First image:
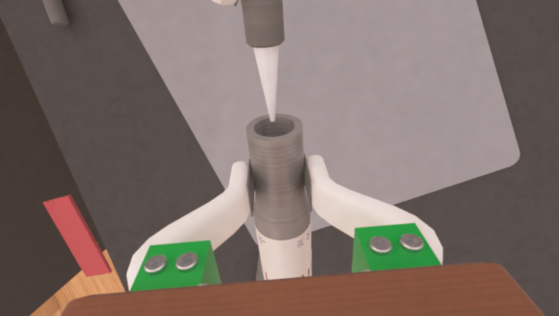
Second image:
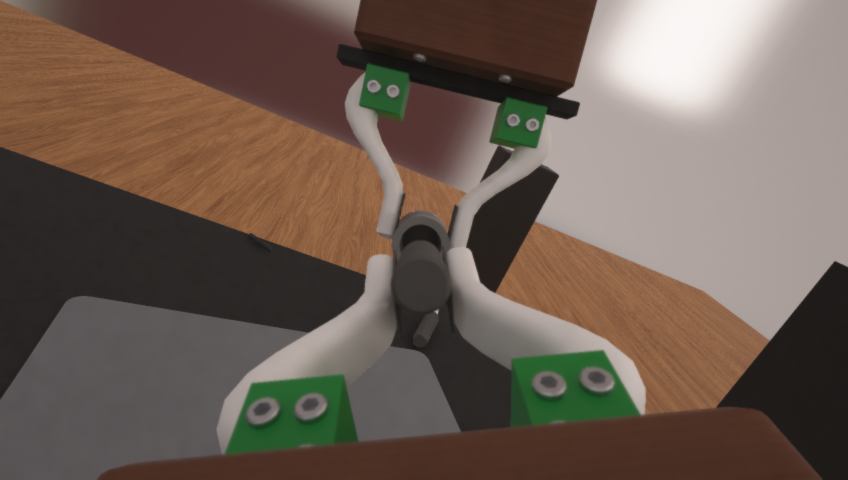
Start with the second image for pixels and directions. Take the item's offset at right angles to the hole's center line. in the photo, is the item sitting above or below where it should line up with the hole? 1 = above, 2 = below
2
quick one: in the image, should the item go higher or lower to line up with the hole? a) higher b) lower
a
